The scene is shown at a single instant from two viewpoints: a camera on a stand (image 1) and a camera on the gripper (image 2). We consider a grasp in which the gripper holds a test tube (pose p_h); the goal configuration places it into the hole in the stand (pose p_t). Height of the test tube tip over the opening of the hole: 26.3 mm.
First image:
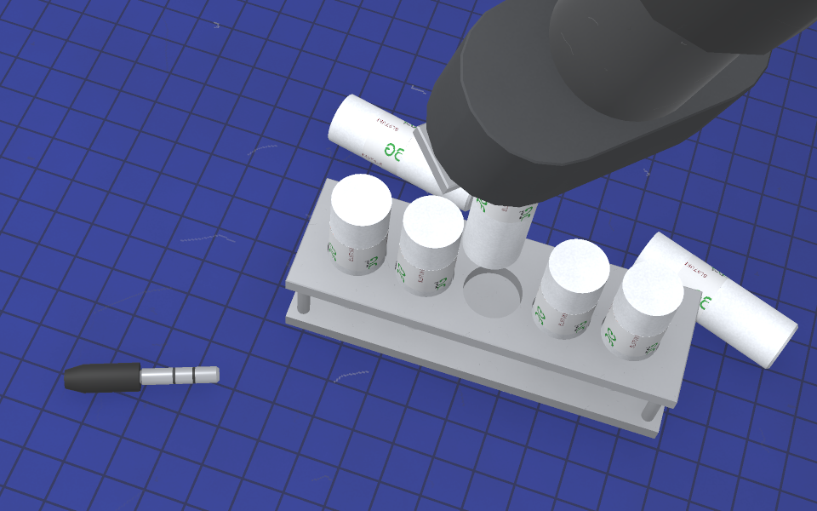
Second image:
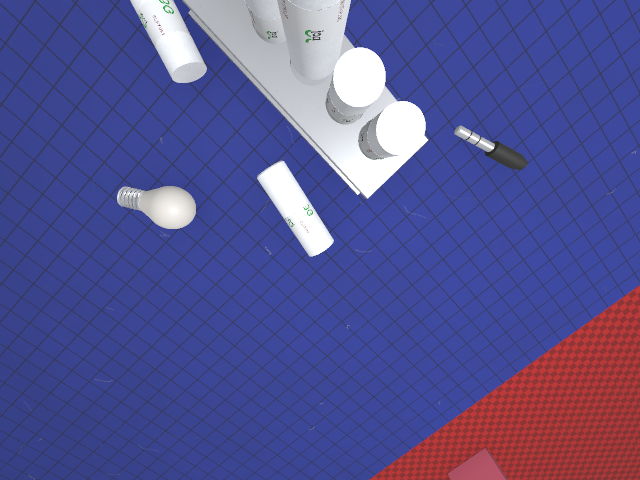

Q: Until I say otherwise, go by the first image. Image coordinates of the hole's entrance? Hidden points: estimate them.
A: (492, 291)
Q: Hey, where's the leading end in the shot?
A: (491, 244)
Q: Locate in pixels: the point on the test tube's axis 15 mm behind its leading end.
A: (498, 223)
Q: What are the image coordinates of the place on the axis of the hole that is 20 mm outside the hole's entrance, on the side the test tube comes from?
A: (499, 266)
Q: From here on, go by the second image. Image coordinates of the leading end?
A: (314, 52)
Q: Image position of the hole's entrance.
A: (311, 62)
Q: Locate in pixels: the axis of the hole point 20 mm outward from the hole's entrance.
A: (312, 43)
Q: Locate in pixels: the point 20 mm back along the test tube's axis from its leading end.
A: (314, 26)
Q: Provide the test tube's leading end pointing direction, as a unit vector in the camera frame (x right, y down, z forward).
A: [-0.01, -0.25, 0.97]
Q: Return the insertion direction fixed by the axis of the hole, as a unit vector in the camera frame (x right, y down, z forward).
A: [-0.05, -0.25, 0.97]
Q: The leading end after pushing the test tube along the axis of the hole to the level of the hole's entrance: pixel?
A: (312, 75)
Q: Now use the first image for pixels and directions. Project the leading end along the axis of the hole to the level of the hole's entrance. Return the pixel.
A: (482, 278)
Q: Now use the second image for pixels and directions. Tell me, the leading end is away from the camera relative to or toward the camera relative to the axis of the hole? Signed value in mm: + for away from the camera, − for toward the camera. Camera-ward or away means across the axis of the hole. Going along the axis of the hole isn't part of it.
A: -6
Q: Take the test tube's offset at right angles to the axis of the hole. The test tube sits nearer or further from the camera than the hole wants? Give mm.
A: Nearer, 6 mm.
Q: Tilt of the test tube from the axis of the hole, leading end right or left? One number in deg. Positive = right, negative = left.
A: 2
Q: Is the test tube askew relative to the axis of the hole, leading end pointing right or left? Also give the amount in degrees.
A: 2° right
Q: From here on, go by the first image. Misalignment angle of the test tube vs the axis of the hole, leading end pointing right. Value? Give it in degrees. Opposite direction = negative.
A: -1
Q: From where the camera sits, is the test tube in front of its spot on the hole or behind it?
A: behind
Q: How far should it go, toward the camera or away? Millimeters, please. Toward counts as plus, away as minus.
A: +4 mm
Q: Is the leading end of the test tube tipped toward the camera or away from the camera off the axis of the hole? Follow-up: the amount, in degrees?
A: 1° toward
